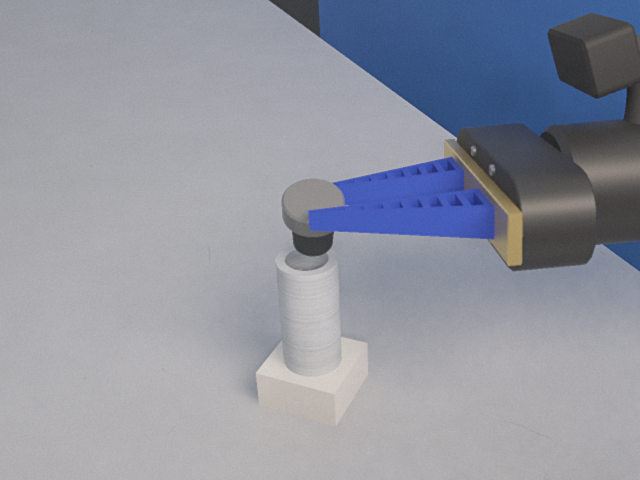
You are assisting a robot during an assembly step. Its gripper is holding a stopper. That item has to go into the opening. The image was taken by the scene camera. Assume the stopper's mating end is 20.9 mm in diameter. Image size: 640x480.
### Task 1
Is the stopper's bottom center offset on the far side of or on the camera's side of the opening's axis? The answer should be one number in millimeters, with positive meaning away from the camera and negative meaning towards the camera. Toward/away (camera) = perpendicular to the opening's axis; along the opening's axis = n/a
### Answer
1
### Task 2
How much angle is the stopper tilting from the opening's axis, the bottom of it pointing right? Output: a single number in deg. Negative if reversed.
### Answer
-2
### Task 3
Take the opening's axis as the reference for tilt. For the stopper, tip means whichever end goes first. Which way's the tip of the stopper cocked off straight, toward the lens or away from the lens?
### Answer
Away
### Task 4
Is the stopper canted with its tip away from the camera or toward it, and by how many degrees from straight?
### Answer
Tip away from the camera, 18°
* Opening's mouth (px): (306, 258)
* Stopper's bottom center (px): (312, 241)
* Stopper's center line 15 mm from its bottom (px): (312, 220)
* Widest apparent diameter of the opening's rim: 44 px
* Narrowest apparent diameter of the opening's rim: 23 px
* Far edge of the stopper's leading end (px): (312, 226)
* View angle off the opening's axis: 58°
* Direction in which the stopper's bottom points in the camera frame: [-0.01, 0.66, 0.75]
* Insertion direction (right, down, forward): [0.04, 0.86, 0.51]
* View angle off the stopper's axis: 41°
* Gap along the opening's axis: 9 mm
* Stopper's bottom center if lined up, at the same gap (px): (305, 242)
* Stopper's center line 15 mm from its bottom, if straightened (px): (311, 214)
